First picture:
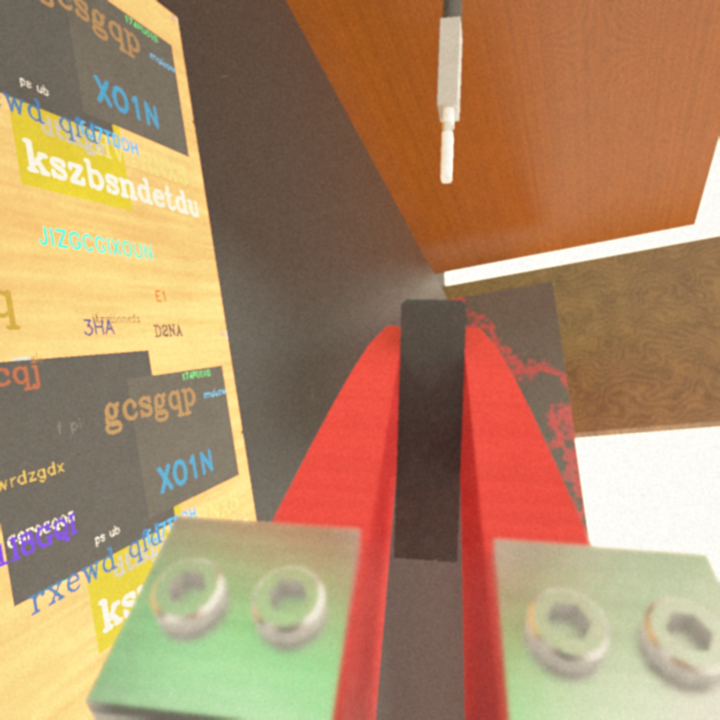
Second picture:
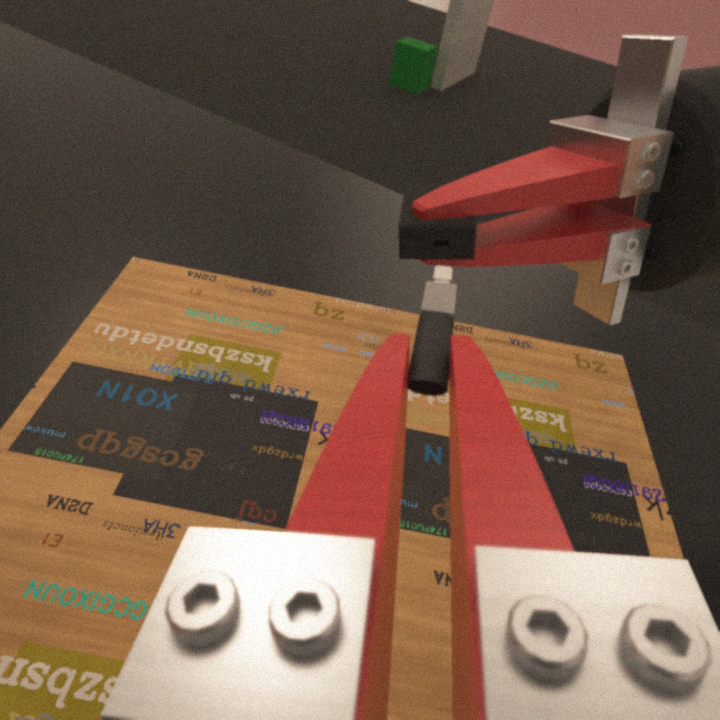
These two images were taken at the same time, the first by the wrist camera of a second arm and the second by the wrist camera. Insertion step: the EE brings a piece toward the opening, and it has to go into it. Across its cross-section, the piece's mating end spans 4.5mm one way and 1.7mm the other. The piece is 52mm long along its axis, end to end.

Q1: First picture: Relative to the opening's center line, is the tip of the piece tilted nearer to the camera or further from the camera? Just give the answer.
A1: Nearer
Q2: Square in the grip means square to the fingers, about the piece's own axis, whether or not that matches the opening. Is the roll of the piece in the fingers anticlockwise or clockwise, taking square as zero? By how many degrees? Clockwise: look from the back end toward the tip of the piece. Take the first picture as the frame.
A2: 5° clockwise
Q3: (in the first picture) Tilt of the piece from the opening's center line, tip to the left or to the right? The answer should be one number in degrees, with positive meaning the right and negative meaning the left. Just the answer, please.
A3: 0
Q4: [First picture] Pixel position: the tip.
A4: (446, 179)
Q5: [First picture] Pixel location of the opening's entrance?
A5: (433, 301)
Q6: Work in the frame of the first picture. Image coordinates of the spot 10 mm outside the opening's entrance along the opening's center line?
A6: (435, 244)
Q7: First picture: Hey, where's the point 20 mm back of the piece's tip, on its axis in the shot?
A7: (450, 64)
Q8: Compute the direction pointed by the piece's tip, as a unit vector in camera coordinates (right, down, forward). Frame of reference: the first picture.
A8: [-0.04, 1.00, 0.01]
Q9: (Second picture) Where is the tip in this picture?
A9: (443, 269)
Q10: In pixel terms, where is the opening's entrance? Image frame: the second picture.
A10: (441, 243)
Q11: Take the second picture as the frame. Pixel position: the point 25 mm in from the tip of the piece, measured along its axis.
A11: (437, 315)
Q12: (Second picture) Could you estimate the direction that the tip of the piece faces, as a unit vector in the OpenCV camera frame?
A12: [0.18, -0.54, 0.82]
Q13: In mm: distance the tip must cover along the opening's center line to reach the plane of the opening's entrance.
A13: 21.2 mm
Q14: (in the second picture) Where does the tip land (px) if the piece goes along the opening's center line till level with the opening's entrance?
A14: (443, 238)
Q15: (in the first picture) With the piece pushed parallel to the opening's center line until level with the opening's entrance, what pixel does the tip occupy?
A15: (441, 301)
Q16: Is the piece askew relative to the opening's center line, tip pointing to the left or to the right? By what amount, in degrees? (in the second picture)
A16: 4° right
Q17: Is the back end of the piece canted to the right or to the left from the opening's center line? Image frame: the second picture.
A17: Left
